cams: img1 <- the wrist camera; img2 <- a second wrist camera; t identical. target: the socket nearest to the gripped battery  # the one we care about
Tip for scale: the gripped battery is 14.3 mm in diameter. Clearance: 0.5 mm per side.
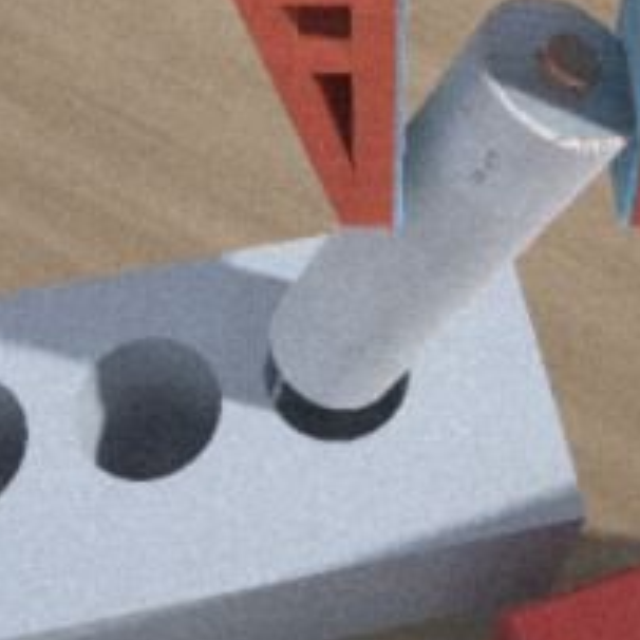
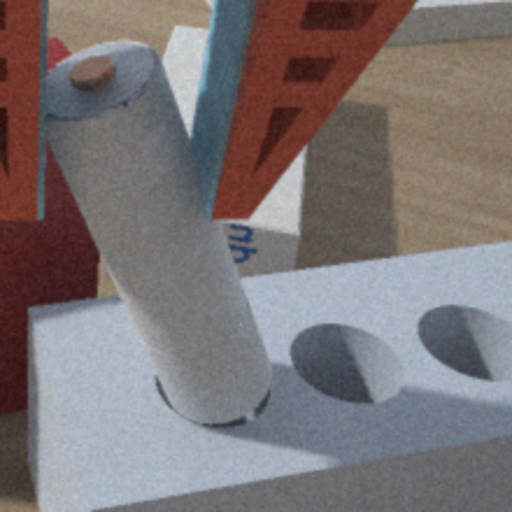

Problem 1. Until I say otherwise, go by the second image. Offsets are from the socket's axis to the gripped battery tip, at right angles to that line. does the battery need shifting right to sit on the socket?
no
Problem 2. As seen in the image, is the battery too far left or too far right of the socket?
Too far right
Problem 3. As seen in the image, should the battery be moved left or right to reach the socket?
Left
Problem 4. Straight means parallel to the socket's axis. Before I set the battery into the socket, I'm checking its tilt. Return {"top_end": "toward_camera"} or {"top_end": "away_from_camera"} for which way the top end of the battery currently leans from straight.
{"top_end": "toward_camera"}
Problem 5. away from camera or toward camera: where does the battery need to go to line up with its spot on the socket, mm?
away from camera, 2 mm
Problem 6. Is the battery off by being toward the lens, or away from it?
Toward the lens, 2 mm.
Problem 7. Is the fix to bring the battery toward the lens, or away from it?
Away from the lens, 2 mm.
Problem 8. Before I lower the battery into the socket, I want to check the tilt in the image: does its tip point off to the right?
Yes
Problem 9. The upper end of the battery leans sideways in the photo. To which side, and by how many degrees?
Left, 20°
